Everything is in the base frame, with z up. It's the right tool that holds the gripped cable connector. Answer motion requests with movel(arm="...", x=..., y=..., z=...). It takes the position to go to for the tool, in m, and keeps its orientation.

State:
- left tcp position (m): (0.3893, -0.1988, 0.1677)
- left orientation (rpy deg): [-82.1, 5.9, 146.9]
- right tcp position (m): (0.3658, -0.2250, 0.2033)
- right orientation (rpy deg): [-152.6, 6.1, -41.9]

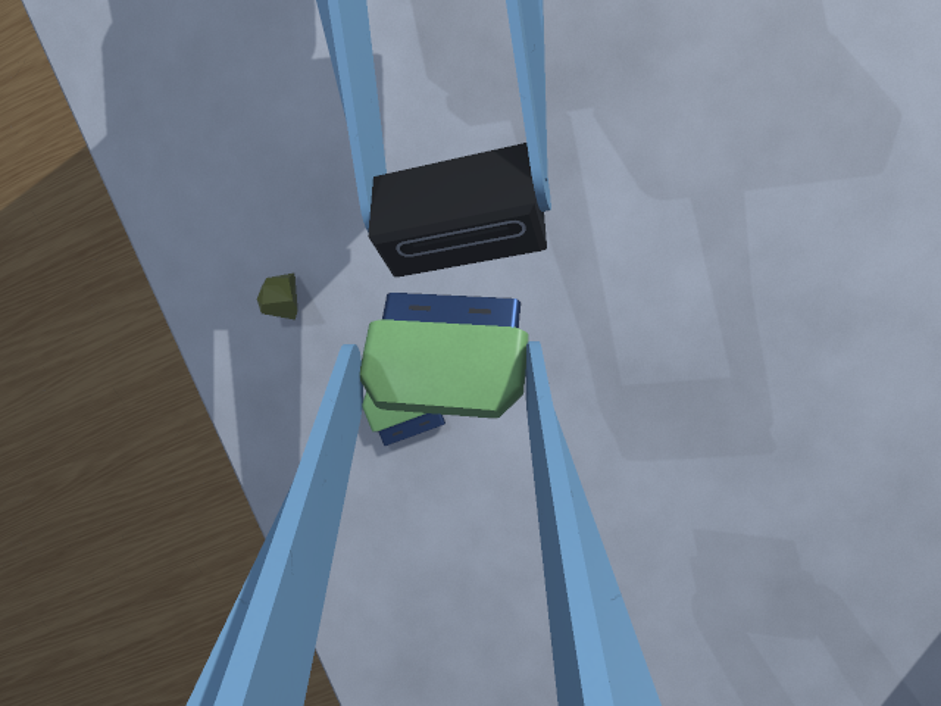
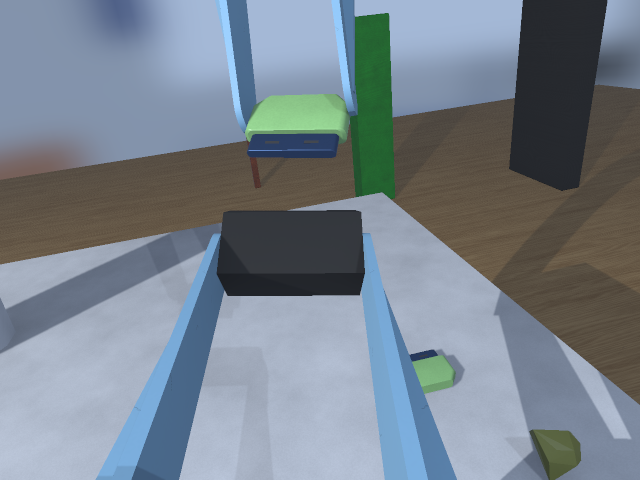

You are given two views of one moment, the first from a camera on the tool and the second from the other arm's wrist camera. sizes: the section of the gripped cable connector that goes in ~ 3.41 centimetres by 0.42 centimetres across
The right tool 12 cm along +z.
movel(arm="right", x=0.3658, y=-0.2250, z=0.3233)
